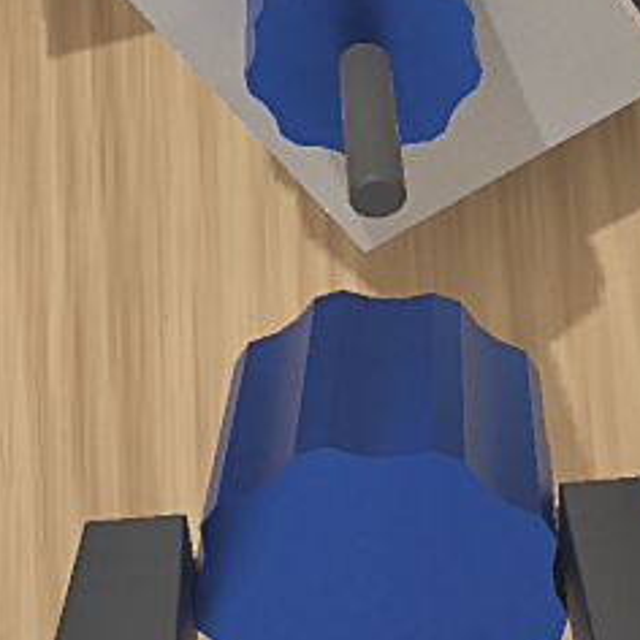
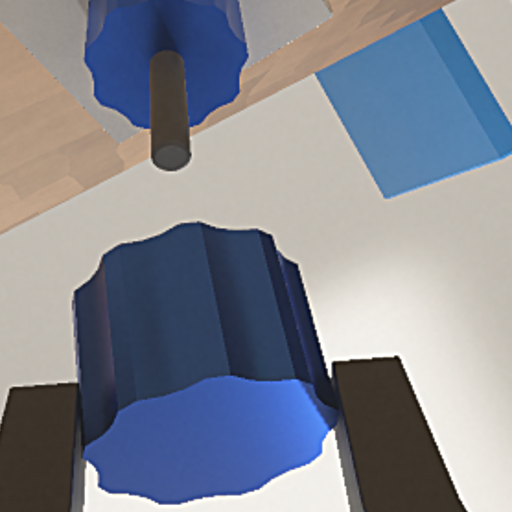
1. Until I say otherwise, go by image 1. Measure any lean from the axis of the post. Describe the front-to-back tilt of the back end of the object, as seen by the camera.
Leaning toward the camera
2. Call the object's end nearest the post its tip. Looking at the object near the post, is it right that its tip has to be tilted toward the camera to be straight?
Yes
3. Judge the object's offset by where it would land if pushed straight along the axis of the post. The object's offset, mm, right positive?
-1.3 mm
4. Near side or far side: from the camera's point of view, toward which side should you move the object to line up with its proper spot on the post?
Near side
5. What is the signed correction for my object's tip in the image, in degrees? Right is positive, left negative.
-5°
